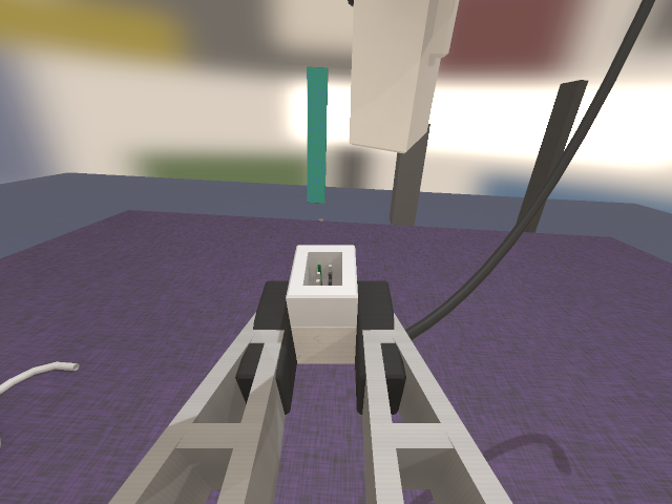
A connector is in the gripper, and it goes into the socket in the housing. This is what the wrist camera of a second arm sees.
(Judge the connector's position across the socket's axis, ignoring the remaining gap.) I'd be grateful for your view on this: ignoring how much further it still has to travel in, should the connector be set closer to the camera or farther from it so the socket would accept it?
farther
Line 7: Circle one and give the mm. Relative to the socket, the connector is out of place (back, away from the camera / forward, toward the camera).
Forward, toward the camera, 6.1 mm
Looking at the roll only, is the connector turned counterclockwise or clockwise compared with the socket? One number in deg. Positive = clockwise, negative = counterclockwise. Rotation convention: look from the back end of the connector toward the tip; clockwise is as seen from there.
27
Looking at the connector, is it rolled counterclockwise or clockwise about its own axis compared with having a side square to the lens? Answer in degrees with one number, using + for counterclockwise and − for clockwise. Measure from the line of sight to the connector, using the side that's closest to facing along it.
-17
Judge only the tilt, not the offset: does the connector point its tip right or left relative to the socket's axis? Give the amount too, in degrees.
left, 1 degree
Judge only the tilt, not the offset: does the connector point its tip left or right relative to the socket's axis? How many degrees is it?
left, 1 degree
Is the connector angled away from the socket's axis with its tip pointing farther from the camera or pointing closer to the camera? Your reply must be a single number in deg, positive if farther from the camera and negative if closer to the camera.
-1
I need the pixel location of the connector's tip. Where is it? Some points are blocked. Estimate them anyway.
(390, 139)
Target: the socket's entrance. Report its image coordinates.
(324, 267)
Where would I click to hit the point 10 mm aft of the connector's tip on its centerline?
(400, 49)
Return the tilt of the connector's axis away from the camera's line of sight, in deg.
75 degrees
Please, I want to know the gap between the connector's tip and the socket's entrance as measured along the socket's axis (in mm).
28.9 mm
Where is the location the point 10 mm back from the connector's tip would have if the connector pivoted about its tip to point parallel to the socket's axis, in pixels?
(399, 49)
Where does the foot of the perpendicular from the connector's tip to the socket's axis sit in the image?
(316, 126)
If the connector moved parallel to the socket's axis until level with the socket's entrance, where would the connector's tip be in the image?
(374, 288)
